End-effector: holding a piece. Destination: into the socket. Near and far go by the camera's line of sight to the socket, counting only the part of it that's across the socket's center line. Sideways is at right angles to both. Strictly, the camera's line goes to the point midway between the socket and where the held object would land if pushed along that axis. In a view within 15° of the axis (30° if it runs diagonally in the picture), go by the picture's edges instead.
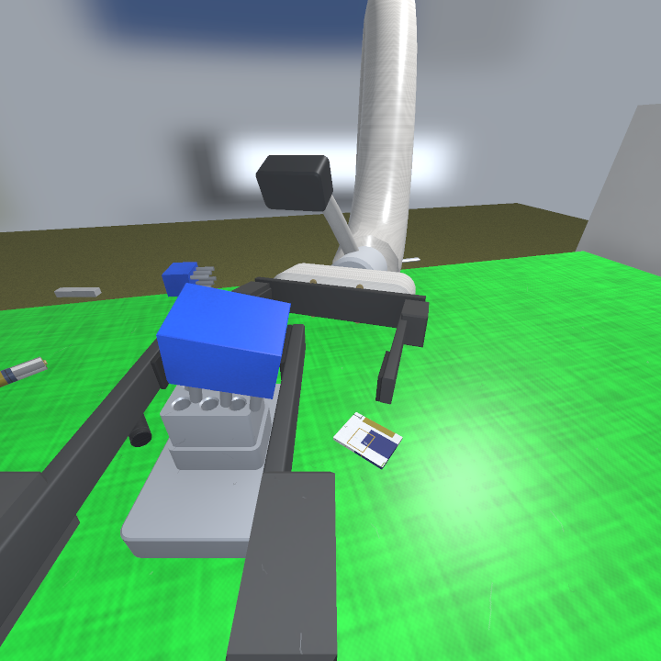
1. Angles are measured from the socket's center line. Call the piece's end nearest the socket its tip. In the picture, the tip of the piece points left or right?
left
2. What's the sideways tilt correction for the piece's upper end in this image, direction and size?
Left, 6.5°
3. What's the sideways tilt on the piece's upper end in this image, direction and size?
Right, 6.5°
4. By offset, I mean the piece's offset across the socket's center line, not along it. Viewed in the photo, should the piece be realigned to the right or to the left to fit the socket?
Left
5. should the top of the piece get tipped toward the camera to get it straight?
no
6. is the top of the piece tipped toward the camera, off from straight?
yes
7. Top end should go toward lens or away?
away
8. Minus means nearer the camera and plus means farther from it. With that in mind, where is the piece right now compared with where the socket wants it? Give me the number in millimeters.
-7 mm
